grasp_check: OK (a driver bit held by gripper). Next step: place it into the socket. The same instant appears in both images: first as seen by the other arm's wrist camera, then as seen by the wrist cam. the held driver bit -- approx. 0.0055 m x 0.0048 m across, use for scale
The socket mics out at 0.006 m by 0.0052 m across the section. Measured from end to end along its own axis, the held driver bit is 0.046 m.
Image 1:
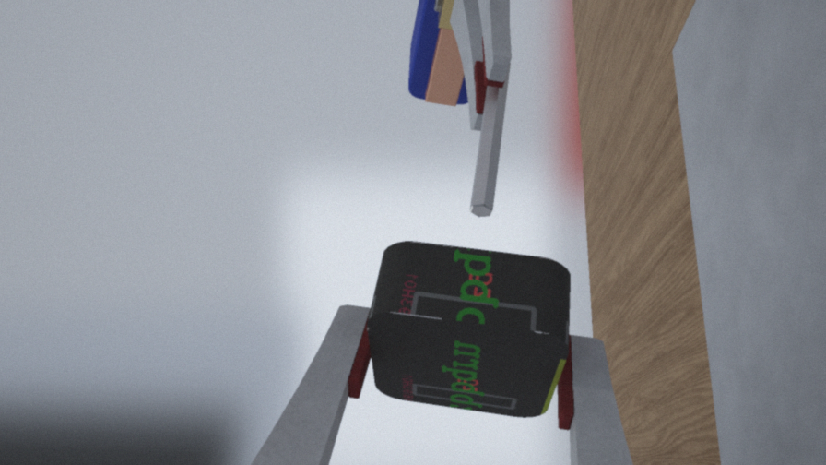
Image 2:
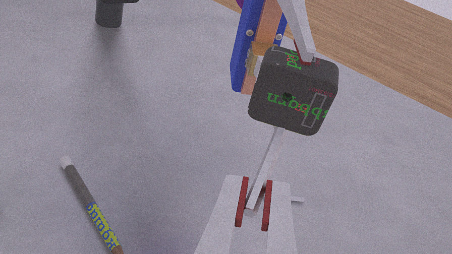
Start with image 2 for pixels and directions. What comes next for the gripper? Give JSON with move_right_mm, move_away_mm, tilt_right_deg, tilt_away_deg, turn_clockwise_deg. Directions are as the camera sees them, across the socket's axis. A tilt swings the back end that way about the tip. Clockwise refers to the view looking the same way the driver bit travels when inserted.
{"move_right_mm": -0.9, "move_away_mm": -1.9, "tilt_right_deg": 6, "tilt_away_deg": 1, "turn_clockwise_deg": 10}
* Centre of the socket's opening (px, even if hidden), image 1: (461, 291)
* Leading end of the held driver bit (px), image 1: (481, 211)
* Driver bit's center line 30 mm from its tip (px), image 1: (494, 109)
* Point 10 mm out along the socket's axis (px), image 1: (466, 251)
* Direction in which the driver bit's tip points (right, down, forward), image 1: [-0.16, 0.85, -0.51]
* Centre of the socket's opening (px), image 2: (286, 97)
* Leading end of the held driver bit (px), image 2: (281, 131)
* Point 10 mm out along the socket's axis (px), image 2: (283, 110)
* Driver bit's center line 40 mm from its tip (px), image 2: (253, 201)
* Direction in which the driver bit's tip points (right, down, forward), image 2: [0.35, -0.61, 0.71]
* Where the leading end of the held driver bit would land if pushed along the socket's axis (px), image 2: (287, 100)
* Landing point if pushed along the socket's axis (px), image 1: (469, 295)
